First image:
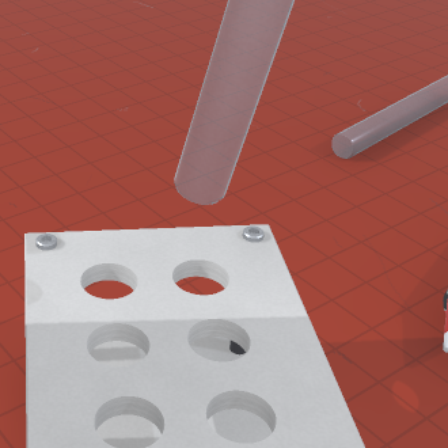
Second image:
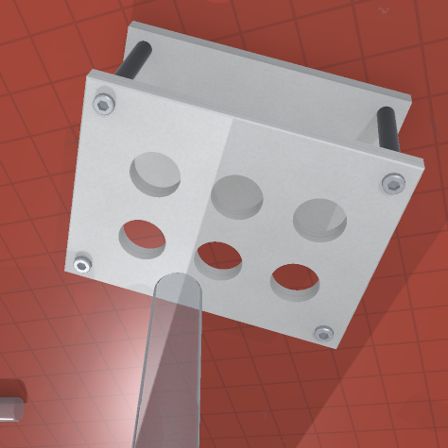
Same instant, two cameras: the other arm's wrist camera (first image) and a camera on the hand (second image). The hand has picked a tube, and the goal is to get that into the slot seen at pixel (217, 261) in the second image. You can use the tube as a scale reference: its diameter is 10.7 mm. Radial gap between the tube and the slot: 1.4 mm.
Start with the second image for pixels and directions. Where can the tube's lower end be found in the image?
[178, 291]
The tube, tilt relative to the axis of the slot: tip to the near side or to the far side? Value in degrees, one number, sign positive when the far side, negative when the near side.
9
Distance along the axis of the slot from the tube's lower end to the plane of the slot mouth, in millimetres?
34 mm
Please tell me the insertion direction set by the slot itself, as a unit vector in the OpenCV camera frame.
[0.20, -0.56, 0.81]
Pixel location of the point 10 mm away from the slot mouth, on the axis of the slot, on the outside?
[211, 284]
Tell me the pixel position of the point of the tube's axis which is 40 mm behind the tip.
[167, 423]
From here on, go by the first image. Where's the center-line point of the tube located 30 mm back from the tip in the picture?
[240, 62]
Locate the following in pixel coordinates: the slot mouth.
[118, 344]
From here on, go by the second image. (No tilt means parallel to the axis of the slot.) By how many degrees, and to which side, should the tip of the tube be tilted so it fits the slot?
8° to the right
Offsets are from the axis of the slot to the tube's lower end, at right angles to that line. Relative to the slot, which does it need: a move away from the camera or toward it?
away
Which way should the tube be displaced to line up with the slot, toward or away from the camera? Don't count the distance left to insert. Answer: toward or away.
away
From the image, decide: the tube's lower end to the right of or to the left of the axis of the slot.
Left
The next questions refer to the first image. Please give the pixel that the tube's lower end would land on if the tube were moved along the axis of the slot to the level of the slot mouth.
[187, 318]
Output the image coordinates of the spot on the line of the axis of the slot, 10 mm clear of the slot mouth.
[119, 308]
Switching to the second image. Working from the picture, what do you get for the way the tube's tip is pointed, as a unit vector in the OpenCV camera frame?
[0.03, -0.46, 0.89]
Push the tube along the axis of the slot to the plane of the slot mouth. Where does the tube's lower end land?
[205, 207]
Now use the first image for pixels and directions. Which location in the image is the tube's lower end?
[198, 189]
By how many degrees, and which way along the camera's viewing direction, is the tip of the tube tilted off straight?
6° away from the camera
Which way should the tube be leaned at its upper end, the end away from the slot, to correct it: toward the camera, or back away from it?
Back away from it
